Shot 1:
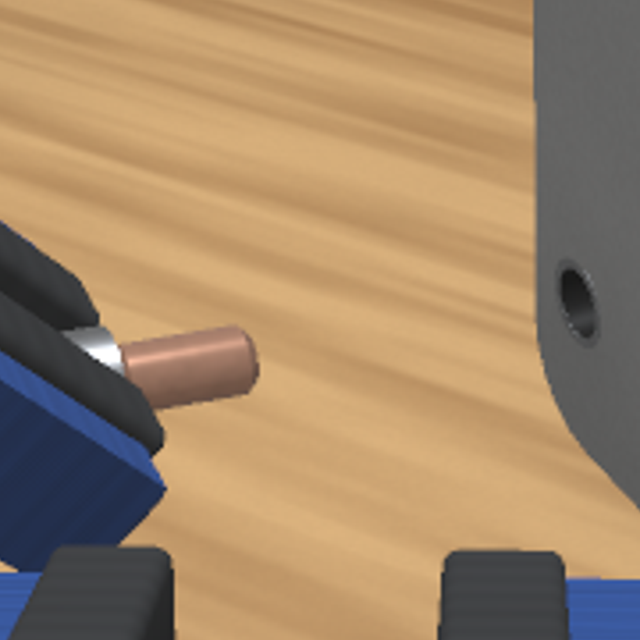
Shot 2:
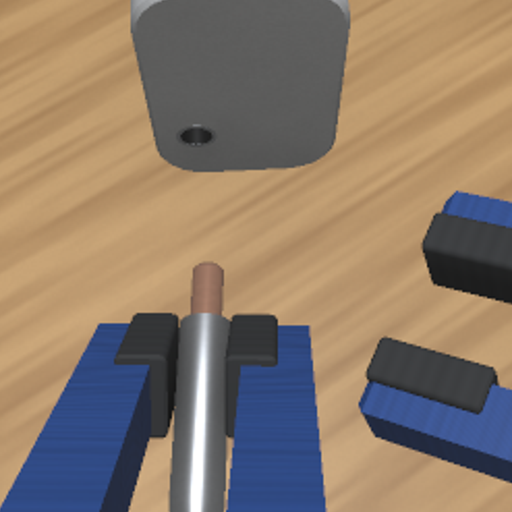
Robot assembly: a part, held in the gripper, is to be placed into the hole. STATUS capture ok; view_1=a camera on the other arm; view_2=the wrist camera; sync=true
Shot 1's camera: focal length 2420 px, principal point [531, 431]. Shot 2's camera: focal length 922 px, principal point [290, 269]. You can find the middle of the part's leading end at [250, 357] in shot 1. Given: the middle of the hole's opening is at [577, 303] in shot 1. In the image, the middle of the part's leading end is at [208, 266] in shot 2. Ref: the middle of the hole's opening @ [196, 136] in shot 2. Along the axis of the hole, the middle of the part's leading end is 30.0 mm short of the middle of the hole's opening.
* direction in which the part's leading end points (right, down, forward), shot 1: [0.91, -0.18, 0.38]
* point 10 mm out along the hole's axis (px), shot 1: [472, 335]
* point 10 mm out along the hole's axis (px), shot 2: [198, 181]
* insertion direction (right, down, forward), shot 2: [-0.07, -0.92, 0.38]
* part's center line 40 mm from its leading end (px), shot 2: [197, 492]
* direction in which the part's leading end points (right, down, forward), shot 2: [0.00, -0.89, 0.46]
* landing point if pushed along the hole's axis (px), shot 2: [203, 121]
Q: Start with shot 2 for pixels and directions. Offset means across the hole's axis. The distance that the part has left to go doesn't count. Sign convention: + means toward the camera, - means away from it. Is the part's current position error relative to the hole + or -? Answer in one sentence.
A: The error is +.
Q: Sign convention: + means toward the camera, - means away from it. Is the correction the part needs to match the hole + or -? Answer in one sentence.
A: The correction is -.
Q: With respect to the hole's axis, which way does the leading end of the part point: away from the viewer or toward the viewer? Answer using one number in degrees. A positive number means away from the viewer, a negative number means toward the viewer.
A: 5
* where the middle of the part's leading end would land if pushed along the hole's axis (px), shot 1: [588, 257]
